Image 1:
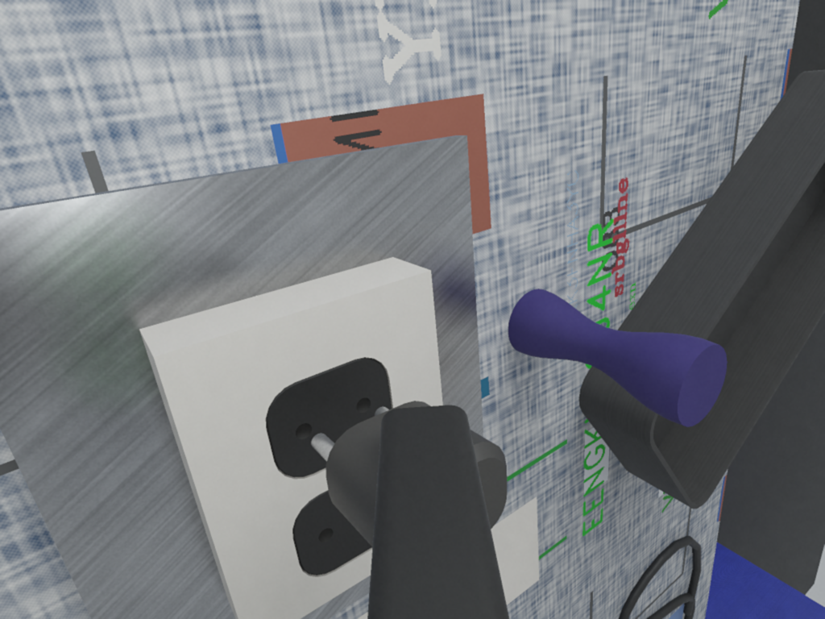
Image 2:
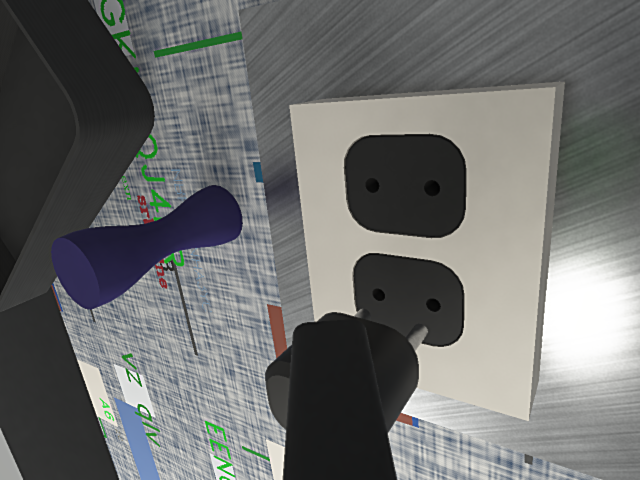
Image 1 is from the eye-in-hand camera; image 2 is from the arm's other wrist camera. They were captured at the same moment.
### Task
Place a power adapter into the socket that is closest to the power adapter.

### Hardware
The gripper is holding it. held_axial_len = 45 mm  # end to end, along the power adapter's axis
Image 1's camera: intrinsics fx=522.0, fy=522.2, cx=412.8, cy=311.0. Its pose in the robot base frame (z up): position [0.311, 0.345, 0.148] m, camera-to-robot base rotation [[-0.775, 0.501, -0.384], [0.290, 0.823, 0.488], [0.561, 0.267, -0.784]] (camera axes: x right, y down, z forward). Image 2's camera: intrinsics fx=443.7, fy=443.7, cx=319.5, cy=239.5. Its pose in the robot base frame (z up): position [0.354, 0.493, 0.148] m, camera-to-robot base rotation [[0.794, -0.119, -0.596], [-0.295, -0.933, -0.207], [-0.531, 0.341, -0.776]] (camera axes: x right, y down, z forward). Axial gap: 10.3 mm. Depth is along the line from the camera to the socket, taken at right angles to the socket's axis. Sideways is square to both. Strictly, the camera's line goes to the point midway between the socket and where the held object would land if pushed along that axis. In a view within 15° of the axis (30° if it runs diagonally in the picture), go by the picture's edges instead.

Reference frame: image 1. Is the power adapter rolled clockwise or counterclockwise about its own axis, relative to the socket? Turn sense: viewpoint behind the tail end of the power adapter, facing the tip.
clockwise

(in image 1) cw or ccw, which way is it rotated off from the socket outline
cw

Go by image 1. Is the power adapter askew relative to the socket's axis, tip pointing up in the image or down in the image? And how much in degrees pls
down, 2.7°

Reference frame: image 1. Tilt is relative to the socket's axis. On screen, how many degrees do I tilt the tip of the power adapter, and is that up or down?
2.7°, up

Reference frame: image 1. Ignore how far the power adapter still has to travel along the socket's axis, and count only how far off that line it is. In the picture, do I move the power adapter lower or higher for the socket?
Move it lower in the picture.

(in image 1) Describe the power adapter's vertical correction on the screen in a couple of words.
Move it down

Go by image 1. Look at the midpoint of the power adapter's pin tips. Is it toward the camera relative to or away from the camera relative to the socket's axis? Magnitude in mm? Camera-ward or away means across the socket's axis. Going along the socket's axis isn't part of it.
toward, 2.1 mm

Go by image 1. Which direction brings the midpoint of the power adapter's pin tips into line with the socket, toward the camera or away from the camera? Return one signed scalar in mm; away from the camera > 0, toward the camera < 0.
2.1

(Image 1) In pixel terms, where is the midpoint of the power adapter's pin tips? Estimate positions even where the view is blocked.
(350, 426)

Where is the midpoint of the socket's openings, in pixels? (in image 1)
(334, 417)

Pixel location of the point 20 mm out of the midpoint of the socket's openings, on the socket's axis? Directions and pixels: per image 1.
(369, 451)

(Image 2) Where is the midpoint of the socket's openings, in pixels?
(405, 299)

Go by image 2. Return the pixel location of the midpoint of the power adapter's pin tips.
(392, 321)

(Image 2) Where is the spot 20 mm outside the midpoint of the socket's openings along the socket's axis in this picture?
(379, 330)

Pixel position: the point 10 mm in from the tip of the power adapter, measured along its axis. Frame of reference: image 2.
(377, 338)

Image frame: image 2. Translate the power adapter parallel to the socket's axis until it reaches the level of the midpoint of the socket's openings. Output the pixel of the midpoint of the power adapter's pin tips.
(405, 306)

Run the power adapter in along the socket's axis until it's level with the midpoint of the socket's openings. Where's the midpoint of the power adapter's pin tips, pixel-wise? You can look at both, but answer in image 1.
(333, 410)
